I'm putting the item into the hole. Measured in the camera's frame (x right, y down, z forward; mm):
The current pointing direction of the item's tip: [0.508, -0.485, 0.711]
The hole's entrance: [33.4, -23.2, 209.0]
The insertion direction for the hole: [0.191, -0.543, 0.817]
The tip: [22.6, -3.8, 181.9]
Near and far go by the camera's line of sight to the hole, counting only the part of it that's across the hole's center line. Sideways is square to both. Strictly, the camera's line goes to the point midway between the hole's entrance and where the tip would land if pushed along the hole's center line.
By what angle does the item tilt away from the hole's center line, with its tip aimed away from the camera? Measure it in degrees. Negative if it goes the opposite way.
-2
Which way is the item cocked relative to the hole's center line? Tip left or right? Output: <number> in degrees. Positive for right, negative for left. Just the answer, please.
+19
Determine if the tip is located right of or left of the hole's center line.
Left
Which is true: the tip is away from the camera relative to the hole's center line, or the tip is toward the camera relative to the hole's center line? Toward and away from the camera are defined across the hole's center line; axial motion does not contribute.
Away
